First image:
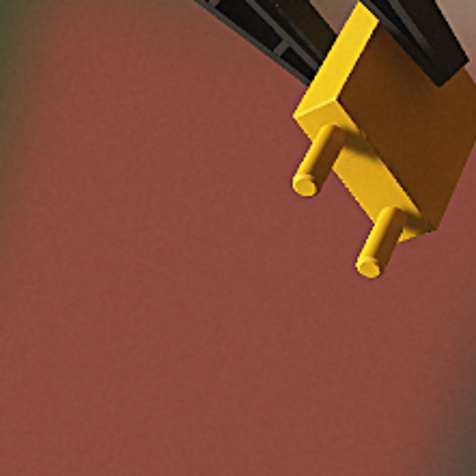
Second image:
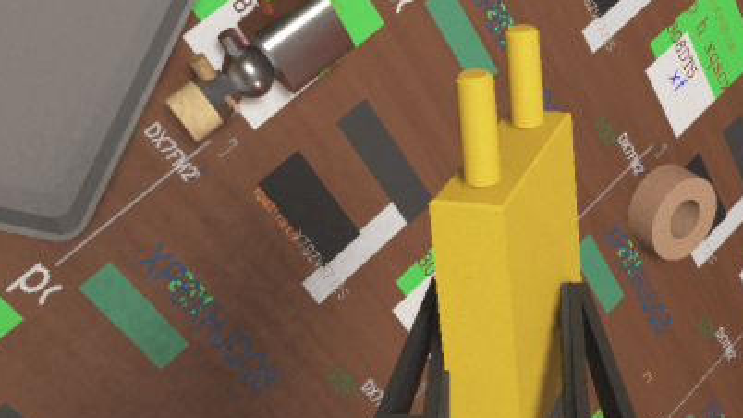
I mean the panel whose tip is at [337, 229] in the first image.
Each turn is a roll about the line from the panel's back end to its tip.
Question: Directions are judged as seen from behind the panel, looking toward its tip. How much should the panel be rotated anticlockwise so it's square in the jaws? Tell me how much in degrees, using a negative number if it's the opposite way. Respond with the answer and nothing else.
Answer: -18
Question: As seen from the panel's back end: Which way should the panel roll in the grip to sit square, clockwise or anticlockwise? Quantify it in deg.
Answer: 18° clockwise
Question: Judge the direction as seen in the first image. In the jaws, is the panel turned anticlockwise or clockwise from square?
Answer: Clockwise
